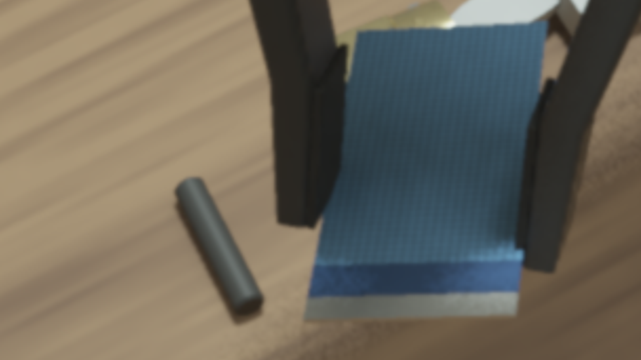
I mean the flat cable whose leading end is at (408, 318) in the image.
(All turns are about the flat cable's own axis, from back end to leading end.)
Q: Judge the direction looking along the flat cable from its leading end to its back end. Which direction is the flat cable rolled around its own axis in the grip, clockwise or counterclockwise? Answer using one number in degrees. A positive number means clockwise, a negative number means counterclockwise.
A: -9.7

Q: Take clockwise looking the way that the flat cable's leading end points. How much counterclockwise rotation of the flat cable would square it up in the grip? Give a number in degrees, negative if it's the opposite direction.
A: 9.7

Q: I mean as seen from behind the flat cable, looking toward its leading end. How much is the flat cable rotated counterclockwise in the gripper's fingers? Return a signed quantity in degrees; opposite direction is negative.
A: -9.7

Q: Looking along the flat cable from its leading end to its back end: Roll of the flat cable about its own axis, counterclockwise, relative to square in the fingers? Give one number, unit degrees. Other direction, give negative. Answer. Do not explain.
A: 9.7
